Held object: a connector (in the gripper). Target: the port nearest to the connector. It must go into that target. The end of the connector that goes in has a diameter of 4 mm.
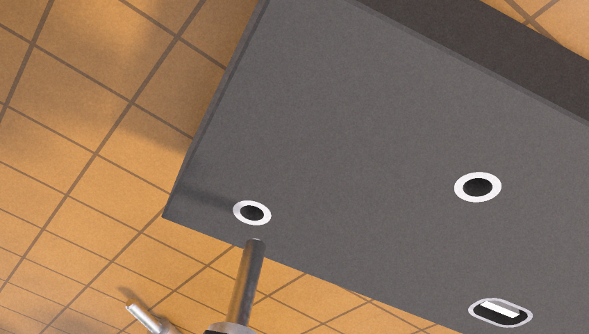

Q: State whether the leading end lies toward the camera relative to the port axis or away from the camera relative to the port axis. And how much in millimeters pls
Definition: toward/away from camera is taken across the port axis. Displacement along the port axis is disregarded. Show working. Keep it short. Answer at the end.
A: Leading end at (256, 242), port at (252, 213)
Gap along the axis ≈ 6.1 mm
Pushed straight in, it lands at (262, 216)
Its miss has a component of 1.3 px away from the camera
Scale that way ≈ 3.11 px/mm
Offset = 1.3 / 3.11 = 0.4 mm
Answer: 0.4 mm away
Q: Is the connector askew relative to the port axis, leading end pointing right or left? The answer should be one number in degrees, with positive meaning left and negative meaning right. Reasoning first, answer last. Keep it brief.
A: Leading end at (256, 242)
10 mm back along its center line: (244, 290)
If it were straight, that would be at (245, 289)
The difference has a component of 0.3 px left
At about 5.76 px/mm, that's 0.3 / 5.76 = 0.1 mm
Its back end leans asin(0.1 / 10) = 1° that way, so its leading end points right
Answer: -1
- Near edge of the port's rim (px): (253, 205)
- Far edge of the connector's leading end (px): (255, 246)
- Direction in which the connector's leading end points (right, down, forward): [0.16, -0.75, 0.65]
